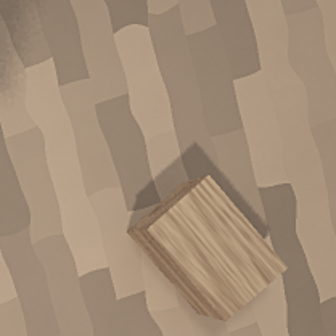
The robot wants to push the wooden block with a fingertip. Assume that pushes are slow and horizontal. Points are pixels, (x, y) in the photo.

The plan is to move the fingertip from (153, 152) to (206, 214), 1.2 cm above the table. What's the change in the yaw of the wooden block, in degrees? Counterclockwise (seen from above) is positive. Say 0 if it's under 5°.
-25
